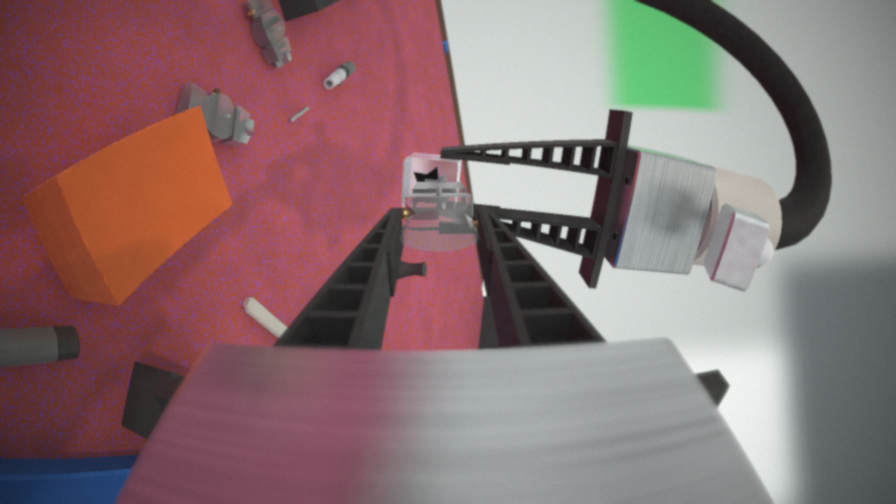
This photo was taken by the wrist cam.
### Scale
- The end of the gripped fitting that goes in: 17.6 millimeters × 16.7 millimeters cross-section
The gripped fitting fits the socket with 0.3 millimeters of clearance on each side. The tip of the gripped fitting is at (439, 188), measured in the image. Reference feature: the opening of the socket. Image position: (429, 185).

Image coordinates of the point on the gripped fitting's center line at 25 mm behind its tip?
(439, 203)

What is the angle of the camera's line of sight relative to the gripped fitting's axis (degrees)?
17°

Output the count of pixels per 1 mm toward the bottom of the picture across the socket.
1.8

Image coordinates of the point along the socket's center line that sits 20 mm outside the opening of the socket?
(422, 193)

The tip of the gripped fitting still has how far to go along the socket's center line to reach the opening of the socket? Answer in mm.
Can't tell exactly when looking along the axis: probably 0 to 13 mm. A look from the side would settle it.

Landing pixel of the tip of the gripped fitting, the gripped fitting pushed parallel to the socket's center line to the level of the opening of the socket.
(440, 187)

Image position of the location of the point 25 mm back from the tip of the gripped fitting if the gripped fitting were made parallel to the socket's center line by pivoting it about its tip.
(432, 199)

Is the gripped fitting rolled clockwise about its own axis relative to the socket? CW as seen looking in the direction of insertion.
No

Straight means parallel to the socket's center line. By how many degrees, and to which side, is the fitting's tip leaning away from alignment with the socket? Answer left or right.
7 degrees, left

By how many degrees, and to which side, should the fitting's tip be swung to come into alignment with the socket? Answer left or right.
7 degrees, right

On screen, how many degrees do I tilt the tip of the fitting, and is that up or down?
5°, down

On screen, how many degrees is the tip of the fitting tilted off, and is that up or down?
5°, up
